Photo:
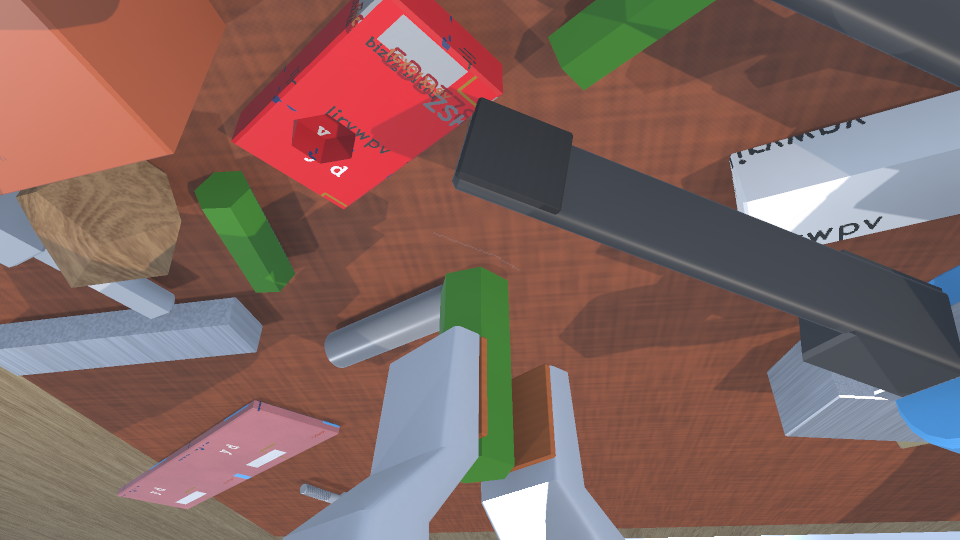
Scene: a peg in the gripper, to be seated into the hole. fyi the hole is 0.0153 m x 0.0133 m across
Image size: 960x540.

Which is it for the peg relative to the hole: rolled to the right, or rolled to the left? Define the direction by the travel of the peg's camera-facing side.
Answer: Left
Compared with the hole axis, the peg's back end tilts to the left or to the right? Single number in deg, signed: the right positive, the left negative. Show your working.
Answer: Tip at (473, 287)
30 mm back along its center line: (473, 429)
If it were straight, that would be at (471, 429)
The difference has a component of 1.5 px to the right
At about 5.66 px/mm, that's 1.5 / 5.66 = 0.3 mm
Its back end leans asin(0.3 / 30) = 1° that way, so its tip points to the left
Final answer: +1
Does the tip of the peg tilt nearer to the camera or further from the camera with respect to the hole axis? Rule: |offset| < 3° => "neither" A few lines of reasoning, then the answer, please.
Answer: Tip at (473, 287)
30 mm back along its center line: (473, 429)
If it were straight, that would be at (471, 429)
The difference has a component of 0.2 px nearer to the camera
At about 2.34 px/mm, that's 0.2 / 2.34 = 0.1 mm
Its back end leans asin(0.1 / 30) = 0° that way
Final answer: neither
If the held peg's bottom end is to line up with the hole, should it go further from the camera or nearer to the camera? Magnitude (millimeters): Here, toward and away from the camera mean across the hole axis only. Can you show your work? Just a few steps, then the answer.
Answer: Tip at (473, 287), hole at (323, 139)
Gap along the axis ≈ 32.4 mm
Pushed straight in, it lands at (475, 171)
Its miss has a component of 11.1 px further from the camera
Scale that way ≈ 3.19 px/mm
Offset = 11.1 / 3.19 = 3.5 mm
Final answer: 3.5 mm nearer
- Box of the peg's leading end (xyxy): [441, 267, 506, 305]
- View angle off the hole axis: 45°
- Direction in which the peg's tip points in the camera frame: [0.00, -0.81, 0.58]
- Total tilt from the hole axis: 1°
